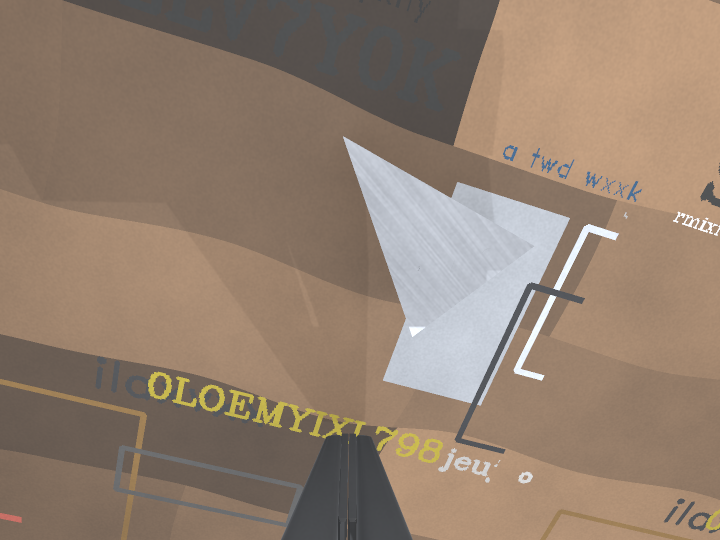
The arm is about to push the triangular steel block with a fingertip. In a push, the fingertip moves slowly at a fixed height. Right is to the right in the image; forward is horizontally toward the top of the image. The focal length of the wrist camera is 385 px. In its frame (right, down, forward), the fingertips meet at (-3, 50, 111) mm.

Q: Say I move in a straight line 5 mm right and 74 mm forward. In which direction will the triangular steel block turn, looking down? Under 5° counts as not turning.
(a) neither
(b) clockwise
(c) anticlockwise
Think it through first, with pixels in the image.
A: The push goes from (348, 444) to (369, 182).
In the image, it goes mostly up.
The center of mass is at (422, 232). Projected to the push's height, it's at (418, 228).
The push's line passes left of the center of mass.
Pushing up, left of the center of mass, turns it clockwise.
Answer: b
